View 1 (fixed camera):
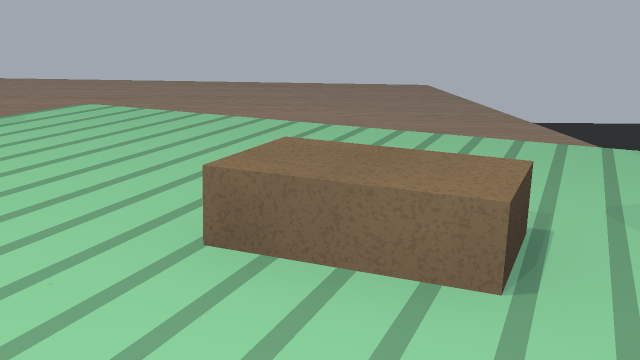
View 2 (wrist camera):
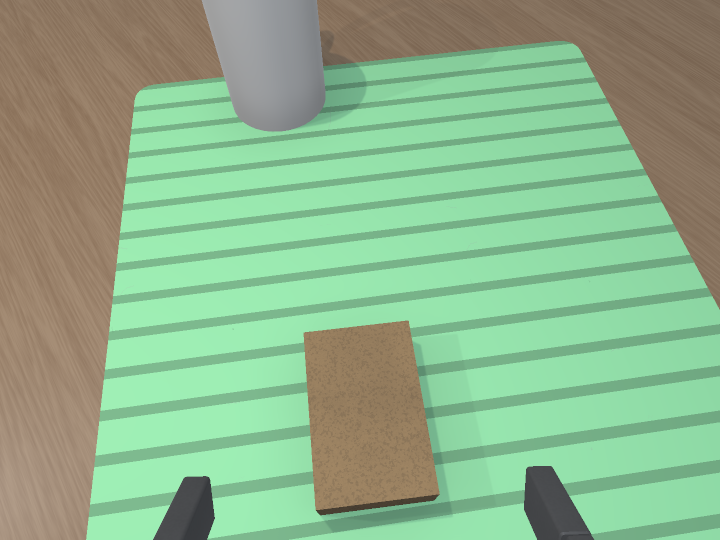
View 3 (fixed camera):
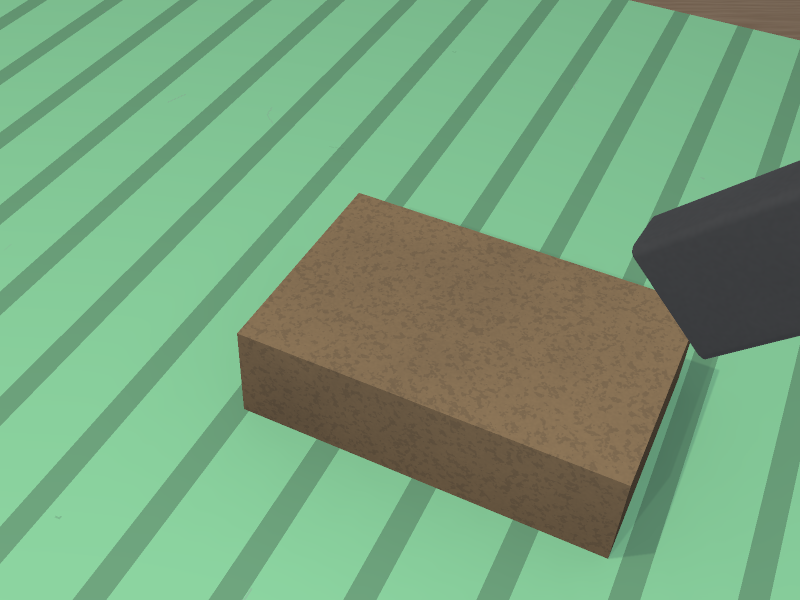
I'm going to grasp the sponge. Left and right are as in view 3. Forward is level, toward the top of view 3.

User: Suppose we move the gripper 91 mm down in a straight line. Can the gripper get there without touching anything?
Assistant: Yes.
